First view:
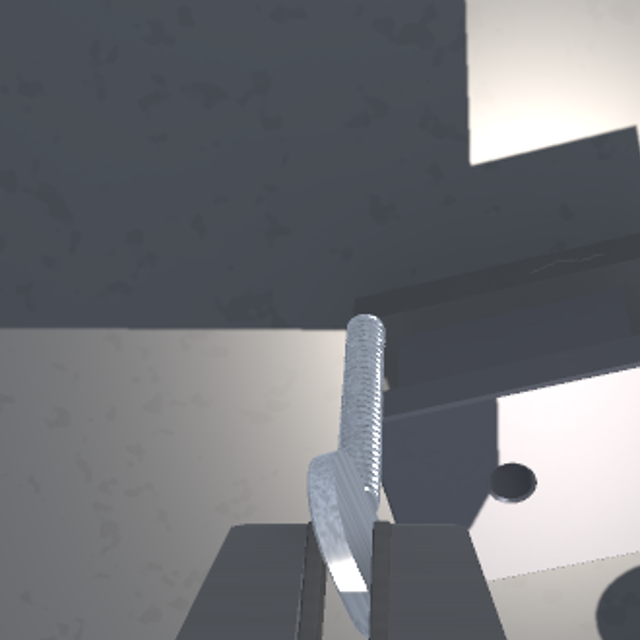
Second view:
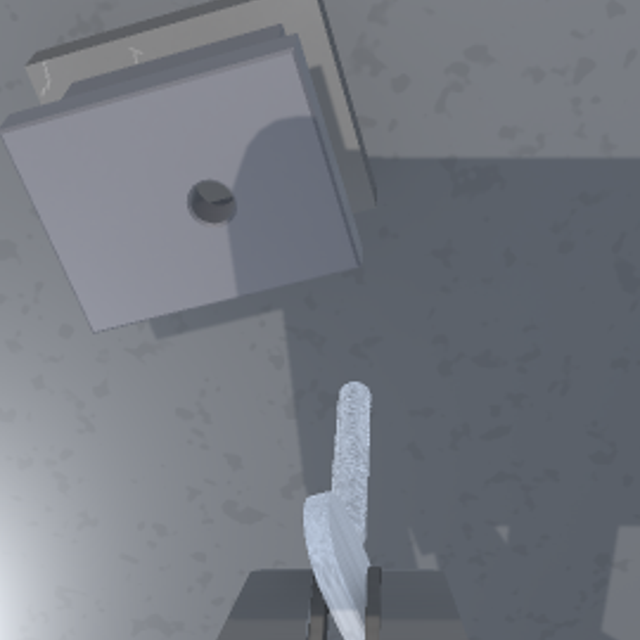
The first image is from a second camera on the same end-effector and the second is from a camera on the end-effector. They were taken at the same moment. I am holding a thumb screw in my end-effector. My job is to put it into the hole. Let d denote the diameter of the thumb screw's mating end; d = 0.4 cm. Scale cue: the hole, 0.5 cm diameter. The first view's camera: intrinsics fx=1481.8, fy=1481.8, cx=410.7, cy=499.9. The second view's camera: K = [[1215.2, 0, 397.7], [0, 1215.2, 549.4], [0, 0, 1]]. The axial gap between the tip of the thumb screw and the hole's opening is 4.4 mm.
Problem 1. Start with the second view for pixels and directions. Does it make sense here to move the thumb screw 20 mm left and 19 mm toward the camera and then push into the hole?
Yes. It's already straight, so go ahead.

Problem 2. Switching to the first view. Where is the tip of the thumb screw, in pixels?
[365, 329]

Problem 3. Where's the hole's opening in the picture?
[511, 483]

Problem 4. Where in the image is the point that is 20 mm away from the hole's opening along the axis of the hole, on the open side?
[520, 600]

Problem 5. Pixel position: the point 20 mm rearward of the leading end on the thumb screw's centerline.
[360, 445]

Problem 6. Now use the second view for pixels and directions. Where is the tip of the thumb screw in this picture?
[355, 394]

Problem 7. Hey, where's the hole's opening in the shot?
[212, 204]

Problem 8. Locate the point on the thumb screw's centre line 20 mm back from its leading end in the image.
[349, 488]

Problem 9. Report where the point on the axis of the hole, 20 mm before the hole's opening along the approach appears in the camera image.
[188, 283]

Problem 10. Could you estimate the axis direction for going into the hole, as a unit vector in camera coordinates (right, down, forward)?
[0.00, -0.62, 0.78]

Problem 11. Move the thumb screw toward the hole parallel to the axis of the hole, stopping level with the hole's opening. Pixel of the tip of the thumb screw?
[355, 376]

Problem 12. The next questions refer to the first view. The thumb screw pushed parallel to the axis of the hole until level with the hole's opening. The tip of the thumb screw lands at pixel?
[367, 308]

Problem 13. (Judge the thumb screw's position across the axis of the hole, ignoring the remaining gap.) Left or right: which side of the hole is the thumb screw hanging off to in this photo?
left

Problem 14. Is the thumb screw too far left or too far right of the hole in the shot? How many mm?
Left, 15 mm

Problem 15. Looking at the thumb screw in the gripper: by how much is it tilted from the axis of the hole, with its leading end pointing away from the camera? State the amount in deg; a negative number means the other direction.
-1
